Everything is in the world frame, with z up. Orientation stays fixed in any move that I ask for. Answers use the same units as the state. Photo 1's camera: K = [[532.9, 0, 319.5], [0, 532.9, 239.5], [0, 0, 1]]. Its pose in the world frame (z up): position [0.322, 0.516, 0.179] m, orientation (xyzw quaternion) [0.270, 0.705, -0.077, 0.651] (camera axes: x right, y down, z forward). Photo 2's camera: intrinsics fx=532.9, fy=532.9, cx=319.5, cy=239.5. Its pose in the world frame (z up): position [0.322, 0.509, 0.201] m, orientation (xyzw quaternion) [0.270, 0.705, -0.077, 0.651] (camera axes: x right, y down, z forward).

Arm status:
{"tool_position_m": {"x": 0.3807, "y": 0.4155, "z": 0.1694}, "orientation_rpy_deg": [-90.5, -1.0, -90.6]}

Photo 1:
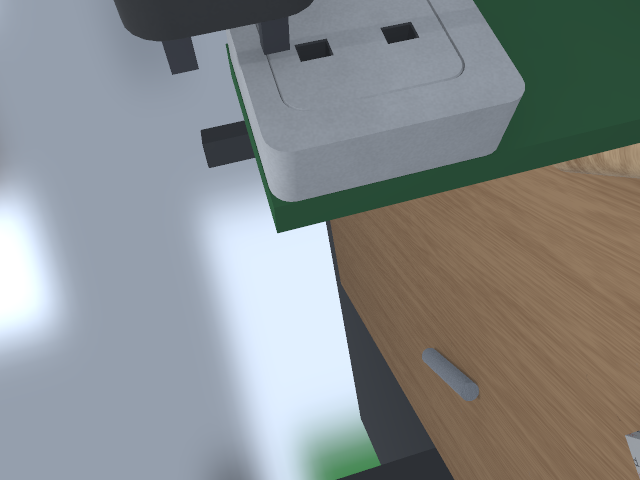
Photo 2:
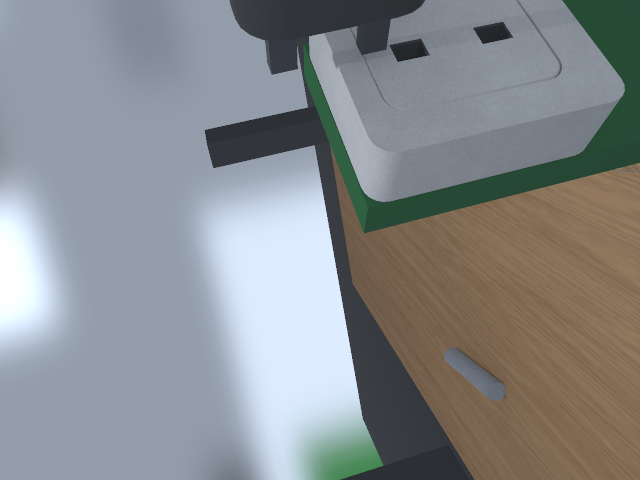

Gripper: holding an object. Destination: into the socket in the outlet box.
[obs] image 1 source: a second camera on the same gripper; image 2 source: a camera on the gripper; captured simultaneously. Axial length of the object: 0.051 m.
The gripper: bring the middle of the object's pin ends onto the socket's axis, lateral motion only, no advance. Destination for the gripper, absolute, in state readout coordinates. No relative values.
{"x": 0.3807, "y": 0.4183, "z": 0.1386}
